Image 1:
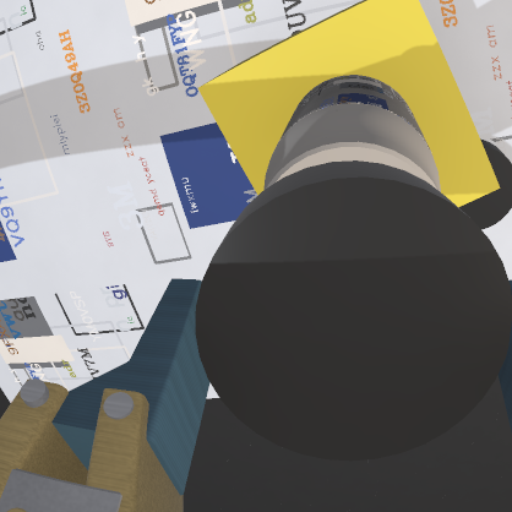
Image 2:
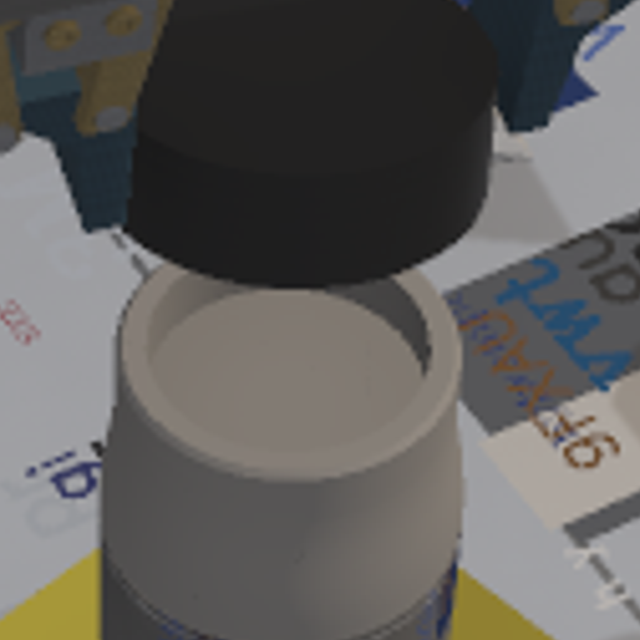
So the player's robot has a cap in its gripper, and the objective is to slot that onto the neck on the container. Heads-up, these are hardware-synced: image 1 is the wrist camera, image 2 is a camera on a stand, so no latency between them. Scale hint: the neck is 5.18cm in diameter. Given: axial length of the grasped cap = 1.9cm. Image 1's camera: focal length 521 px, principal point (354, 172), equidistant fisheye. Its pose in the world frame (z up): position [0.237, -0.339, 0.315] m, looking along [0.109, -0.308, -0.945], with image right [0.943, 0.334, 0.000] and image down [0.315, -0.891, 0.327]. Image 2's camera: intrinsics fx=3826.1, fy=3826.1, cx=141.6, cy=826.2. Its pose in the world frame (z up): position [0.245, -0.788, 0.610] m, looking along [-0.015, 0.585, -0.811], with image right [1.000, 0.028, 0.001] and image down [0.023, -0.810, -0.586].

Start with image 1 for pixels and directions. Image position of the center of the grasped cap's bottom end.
(350, 296)

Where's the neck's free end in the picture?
(351, 237)

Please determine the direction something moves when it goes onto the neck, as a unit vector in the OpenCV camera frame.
[0.00, -0.33, 0.94]

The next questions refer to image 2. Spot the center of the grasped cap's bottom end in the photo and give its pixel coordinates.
(290, 174)

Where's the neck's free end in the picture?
(288, 344)

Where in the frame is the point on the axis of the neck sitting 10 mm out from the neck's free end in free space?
(290, 297)

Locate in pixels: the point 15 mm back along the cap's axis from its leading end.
(294, 83)

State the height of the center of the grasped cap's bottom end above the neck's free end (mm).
32.8 mm

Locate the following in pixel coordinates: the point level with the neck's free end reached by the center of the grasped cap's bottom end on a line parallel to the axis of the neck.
(282, 333)

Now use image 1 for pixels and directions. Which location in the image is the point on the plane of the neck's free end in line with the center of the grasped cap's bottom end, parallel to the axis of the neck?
(351, 228)

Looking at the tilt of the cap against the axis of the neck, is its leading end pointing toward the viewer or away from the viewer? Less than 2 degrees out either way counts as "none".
Away

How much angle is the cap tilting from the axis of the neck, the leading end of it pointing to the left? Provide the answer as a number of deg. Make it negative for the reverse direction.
4

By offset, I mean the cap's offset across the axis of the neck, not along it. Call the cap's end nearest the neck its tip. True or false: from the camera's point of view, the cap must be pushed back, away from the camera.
True
